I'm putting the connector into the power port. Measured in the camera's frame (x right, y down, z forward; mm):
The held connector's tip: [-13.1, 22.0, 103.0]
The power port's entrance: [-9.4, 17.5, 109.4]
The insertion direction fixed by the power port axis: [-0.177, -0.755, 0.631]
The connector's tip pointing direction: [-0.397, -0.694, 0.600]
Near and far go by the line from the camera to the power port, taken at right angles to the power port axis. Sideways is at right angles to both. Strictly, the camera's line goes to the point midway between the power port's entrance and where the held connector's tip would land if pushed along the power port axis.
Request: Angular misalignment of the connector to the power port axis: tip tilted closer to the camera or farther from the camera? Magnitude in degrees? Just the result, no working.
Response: 1° farther
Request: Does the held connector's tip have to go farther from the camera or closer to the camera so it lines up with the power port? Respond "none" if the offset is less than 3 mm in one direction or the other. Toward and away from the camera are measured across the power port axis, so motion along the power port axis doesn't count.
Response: none
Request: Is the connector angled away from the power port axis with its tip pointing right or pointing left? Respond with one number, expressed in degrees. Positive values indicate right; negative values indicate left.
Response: -13
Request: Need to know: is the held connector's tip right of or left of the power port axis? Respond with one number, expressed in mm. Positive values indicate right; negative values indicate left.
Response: -5.0
